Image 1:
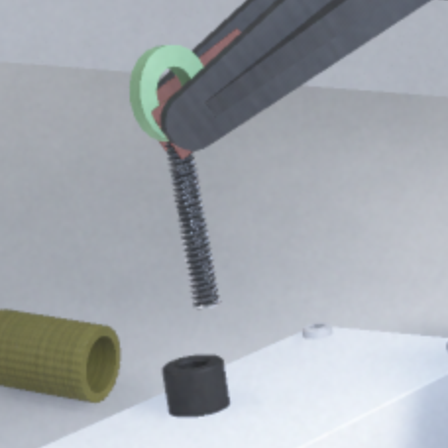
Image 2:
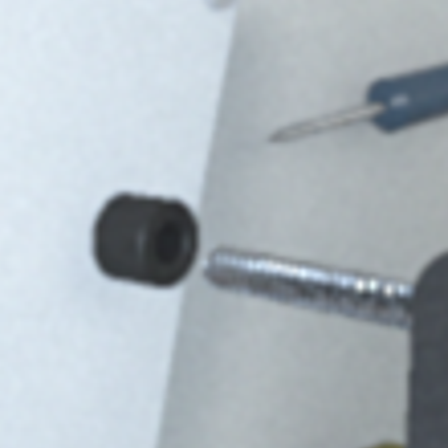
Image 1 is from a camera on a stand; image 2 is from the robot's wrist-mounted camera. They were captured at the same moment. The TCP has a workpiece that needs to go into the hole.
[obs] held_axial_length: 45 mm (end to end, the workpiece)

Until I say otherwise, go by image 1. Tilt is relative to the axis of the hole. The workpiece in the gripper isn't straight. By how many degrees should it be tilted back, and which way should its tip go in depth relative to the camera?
3.2°, tip away from the camera
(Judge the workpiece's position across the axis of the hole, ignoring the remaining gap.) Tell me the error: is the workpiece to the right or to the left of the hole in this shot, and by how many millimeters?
To the right, 4 millimeters
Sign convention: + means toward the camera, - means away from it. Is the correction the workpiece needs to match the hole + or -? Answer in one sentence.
The correction is -.
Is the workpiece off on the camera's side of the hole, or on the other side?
the camera's side
